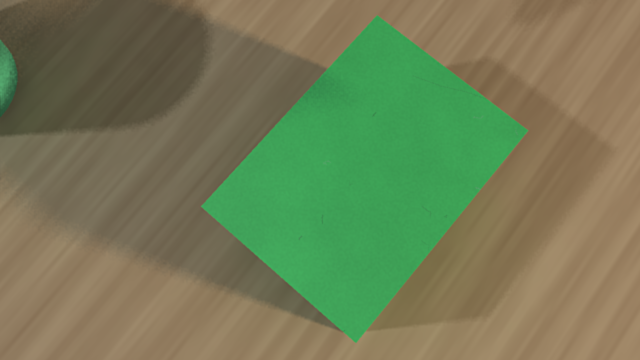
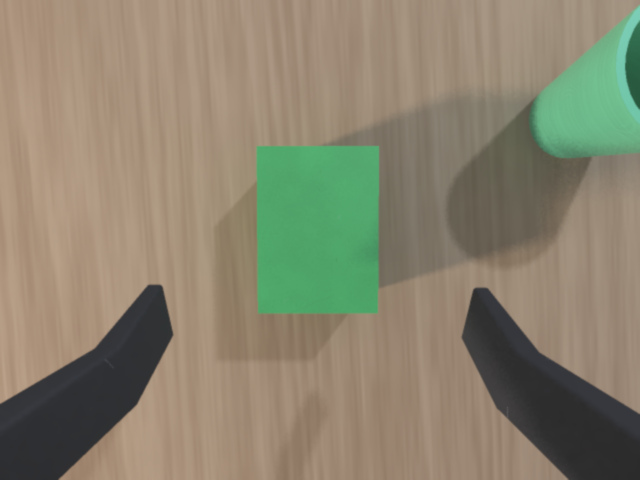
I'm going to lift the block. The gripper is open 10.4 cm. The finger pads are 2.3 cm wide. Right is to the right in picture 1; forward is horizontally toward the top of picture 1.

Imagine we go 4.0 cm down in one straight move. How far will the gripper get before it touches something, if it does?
All the way
